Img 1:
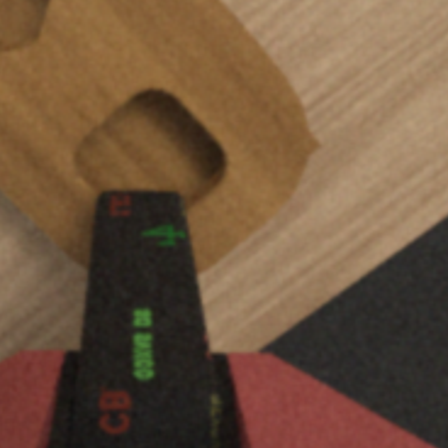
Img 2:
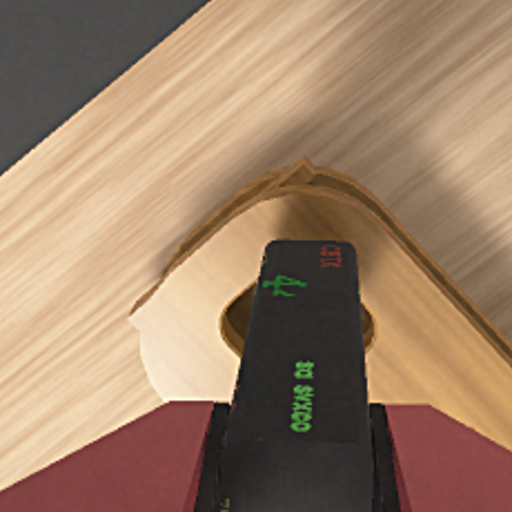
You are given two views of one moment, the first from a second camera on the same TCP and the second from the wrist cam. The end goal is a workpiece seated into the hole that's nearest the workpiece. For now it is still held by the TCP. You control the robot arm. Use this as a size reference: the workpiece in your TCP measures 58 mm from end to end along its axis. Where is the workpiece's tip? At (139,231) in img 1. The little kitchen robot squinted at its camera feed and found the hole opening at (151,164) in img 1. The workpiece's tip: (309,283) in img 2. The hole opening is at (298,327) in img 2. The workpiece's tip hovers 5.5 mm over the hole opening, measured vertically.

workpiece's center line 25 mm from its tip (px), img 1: (141,300)
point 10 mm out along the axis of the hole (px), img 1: (152,184)
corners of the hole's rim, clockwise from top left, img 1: (62,160), (155,77), (239,168), (146,246)
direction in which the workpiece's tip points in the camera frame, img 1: [-0.03, -0.26, 0.97]
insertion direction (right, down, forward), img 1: [-0.02, -0.26, 0.96]
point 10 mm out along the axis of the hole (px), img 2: (296,354)
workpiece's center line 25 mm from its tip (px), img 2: (305,354)
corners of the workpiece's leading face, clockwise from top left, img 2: (264,239), (357,241), (354,327), (263,325)
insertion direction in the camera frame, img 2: [0.01, -0.23, 0.97]
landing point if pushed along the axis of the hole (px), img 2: (310,271)
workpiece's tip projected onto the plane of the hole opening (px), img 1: (139,219)
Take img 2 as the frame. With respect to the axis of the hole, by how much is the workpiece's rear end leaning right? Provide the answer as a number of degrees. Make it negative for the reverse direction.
-1
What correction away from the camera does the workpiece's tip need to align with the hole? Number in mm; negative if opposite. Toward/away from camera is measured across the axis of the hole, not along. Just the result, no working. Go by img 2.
10
